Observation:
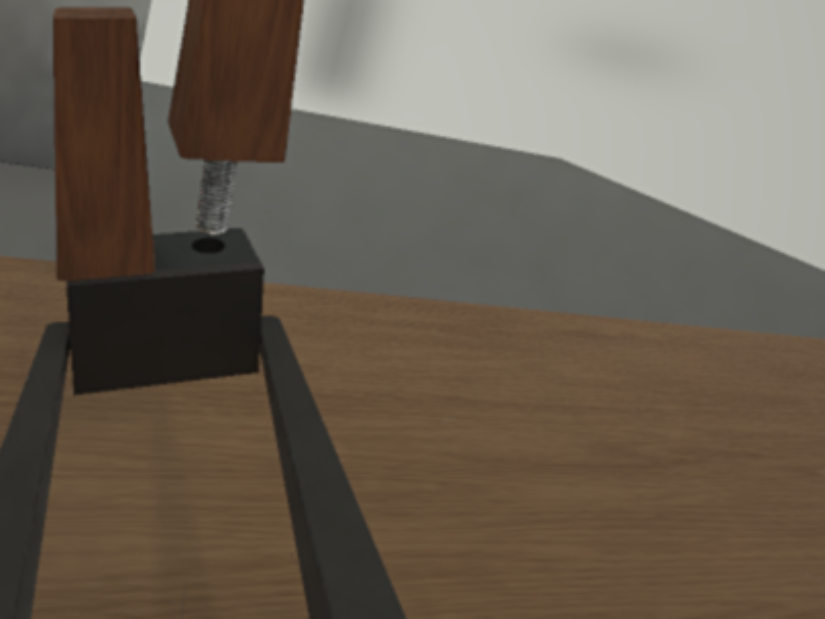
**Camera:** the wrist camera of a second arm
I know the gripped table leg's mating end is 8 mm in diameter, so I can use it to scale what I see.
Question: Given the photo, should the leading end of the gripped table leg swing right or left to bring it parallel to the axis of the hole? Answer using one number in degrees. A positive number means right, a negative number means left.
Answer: 6

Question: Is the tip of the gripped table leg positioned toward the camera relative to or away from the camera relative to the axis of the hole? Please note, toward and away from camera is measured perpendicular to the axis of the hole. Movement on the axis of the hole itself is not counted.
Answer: toward

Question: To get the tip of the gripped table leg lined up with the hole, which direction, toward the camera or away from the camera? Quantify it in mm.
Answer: 10.5 mm away

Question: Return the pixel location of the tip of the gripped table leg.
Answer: (211, 226)

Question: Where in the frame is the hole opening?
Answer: (208, 245)

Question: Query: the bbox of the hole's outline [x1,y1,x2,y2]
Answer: [191, 237, 225, 253]

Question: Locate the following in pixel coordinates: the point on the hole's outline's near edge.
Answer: (208, 253)

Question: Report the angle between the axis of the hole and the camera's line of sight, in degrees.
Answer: 62

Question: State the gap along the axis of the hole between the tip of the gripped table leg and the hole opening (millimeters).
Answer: 10.9

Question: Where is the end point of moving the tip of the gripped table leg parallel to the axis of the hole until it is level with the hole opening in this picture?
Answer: (210, 266)
